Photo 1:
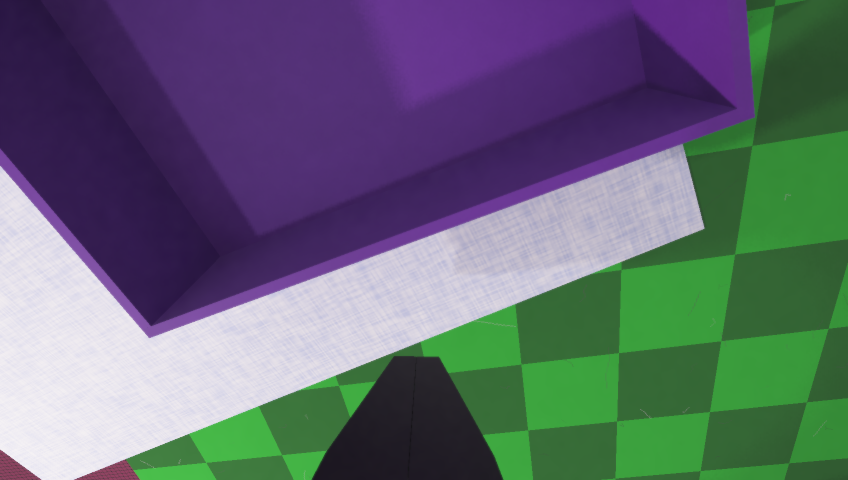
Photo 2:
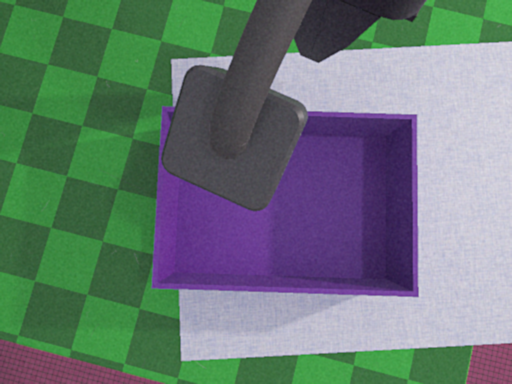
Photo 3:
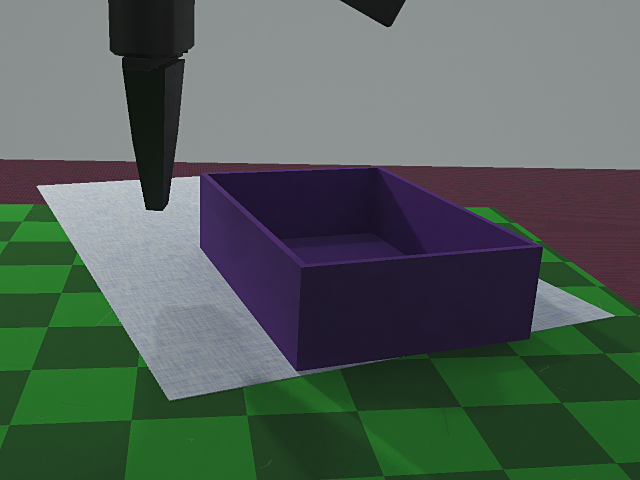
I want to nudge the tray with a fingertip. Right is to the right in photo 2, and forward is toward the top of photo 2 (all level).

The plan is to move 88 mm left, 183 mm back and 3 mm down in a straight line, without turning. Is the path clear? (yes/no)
no
